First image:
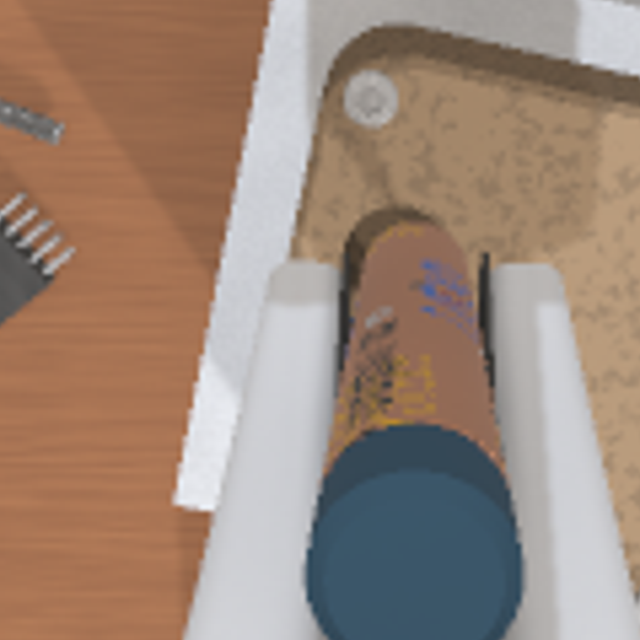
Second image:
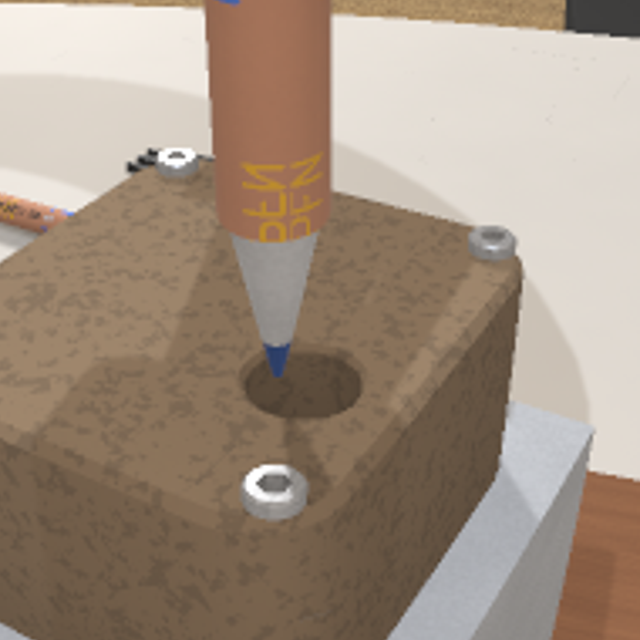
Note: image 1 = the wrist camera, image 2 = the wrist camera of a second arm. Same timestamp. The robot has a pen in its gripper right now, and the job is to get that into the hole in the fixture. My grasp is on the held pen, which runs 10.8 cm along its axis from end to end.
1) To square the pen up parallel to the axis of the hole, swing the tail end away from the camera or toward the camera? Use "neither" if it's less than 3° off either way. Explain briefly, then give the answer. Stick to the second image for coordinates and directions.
If it were straight, the pen would be seen about 55° from end-on
It's seen about 49° from end-on
Its tail end leans 55 - 49 = 6° toward the camera, so its leading end points away from the camera
So: Away
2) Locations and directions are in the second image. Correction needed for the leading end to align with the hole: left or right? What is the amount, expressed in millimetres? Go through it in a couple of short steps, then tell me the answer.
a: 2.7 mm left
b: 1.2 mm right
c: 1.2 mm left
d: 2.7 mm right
Leading end at (277, 373), hole at (303, 379)
Gap along the axis ≈ 1.9 mm
Pushed straight in, it lands at (277, 388)
Its miss has a component of 25.8 px left
Scale that way ≈ 9.5 px/mm
Offset = 25.8 / 9.5 = 2.7 mm
So: d
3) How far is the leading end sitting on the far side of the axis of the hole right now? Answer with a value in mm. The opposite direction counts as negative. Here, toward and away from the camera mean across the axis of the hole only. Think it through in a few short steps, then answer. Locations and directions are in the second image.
The second image: leading end at (277, 373), hole at (303, 379)
The first image: leading end at (415, 244), hole at (397, 260)
Let g be the gap along the axis, d the offset away from the second image's camera, and s the offset to the right in the second image
s ≈ -2.7 mm
In the second image it looks 0.6 mm out along the axis: 0.81 g + 0.58 d + 0.01 s = 0.6
In the first image it looks -1.7 mm out along the axis: 0.25 g + 0.93 d + 0.25 s = -1.7
Solving: g = 1.9 mm, d = -1.6 mm
So: -1.6
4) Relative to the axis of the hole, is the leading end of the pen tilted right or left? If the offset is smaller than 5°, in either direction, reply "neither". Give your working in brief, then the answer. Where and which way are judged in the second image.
Leading end at (277, 373)
30 mm back along its center line: (271, 118)
If it were straight, that would be at (273, 104)
The difference has a component of 2.5 px left
At about 11.11 px/mm, that's 2.5 / 11.11 = 0.2 mm
Its tail end leans asin(0.2 / 30) = 0° that way
So: neither
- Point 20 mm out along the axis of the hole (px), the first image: (399, 308)
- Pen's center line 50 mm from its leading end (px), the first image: (415, 333)
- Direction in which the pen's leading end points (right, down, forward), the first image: [-0.02, -0.20, 0.98]
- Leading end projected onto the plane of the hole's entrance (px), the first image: (415, 239)
